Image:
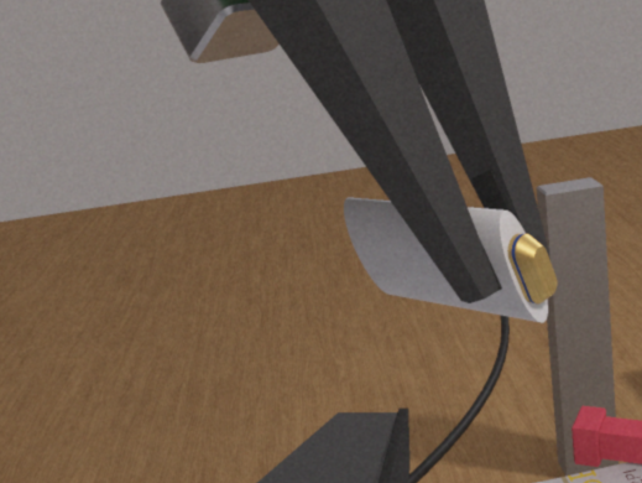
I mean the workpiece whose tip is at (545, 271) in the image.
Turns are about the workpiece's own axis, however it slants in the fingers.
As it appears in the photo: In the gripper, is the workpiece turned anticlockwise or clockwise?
anticlockwise

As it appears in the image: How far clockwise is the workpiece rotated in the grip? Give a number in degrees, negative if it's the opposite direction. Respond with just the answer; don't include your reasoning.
-19.2
